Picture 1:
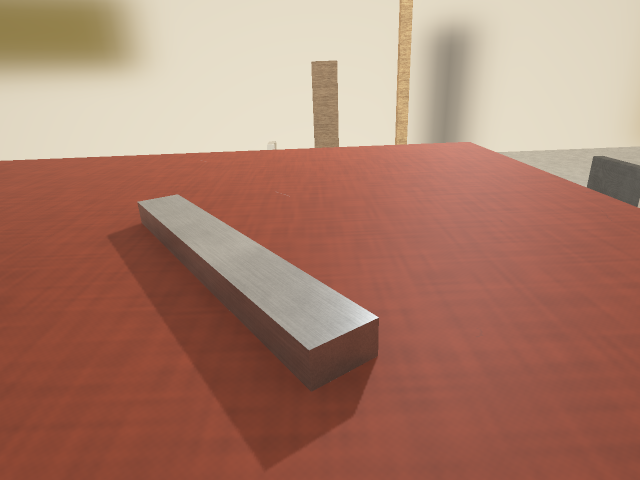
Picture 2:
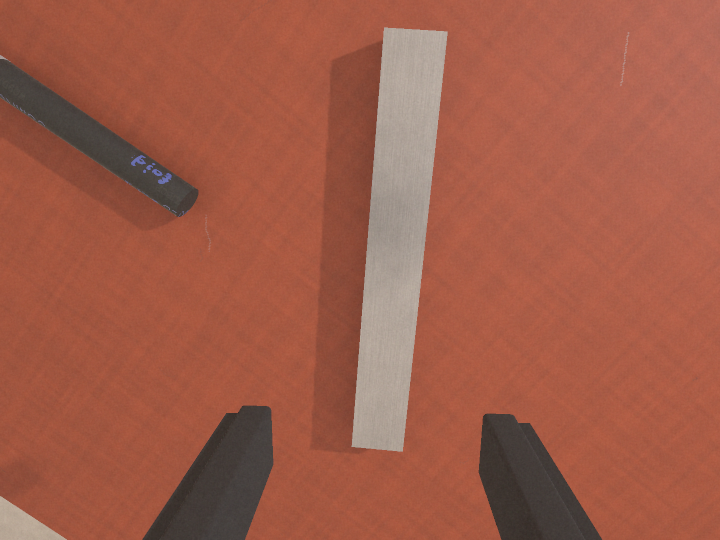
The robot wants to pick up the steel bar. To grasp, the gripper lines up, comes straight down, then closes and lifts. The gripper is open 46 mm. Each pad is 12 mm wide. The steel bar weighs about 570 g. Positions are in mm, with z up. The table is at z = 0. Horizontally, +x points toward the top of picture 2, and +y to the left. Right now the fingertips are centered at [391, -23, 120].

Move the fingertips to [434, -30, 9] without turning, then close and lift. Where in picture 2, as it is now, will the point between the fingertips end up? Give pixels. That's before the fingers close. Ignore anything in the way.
[393, 210]

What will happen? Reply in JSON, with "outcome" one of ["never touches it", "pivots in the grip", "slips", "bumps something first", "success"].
{"outcome": "success"}
